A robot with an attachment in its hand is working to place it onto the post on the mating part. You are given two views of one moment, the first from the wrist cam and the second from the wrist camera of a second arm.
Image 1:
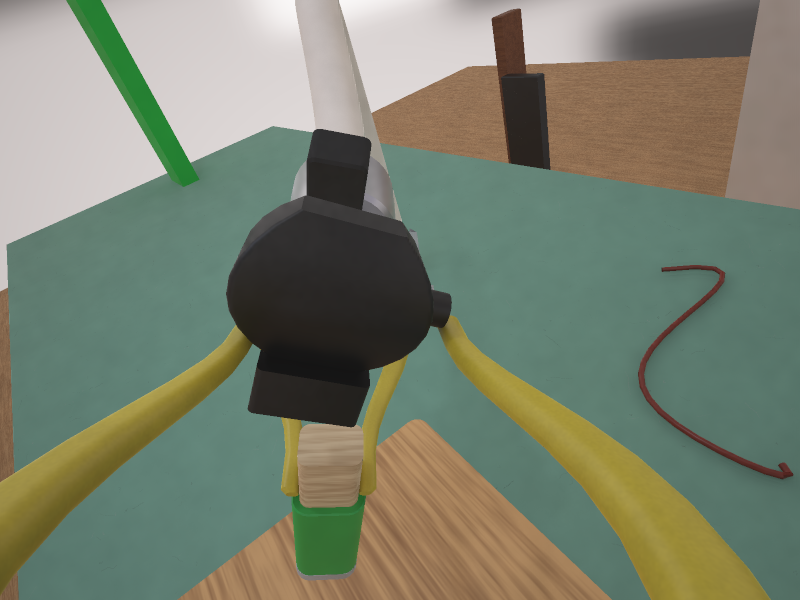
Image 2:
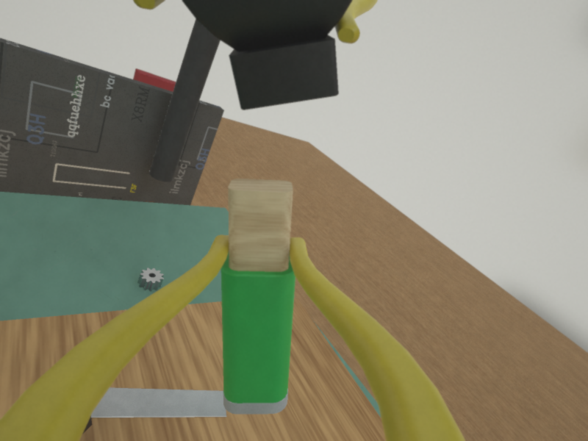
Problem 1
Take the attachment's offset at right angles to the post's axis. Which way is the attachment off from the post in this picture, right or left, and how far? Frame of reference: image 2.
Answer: Right, 8.7 mm
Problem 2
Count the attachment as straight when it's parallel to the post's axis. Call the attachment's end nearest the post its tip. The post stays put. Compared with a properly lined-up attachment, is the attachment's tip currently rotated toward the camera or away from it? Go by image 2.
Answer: The tip is rotated 12° away from the camera.
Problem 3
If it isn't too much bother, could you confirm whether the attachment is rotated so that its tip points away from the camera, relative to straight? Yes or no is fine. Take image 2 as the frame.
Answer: Yes
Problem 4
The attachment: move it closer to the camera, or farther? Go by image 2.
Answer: Closer
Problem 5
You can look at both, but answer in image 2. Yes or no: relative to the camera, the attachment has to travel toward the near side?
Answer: Yes
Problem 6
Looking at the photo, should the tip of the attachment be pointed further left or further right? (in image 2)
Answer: It should be pointed further left.
